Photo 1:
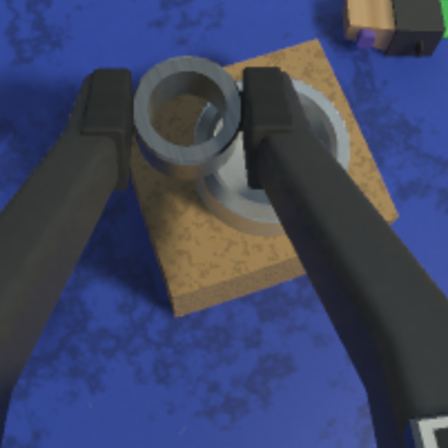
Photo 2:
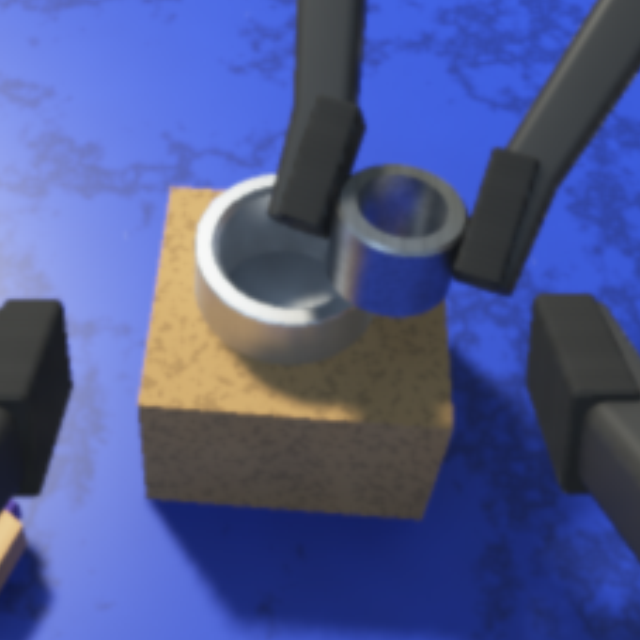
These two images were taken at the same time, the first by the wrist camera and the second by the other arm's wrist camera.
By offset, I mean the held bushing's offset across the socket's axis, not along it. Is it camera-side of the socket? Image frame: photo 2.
Yes.
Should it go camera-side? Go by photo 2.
No.
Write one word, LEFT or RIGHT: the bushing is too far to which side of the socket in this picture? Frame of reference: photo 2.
RIGHT
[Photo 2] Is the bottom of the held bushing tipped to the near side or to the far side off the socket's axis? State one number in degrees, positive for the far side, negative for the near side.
-7
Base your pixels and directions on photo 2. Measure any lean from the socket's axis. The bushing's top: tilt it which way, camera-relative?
Toward the camera.
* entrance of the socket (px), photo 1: (272, 145)
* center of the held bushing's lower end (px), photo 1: (187, 128)
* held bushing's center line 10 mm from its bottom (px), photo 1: (187, 116)
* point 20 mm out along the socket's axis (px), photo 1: (282, 110)
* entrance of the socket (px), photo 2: (290, 244)
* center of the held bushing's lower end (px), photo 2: (388, 268)
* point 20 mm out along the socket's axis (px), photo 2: (297, 176)
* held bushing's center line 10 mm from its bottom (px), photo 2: (397, 230)
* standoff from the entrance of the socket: 5.4 mm
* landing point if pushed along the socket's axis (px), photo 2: (384, 285)
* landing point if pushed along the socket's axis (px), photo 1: (187, 137)
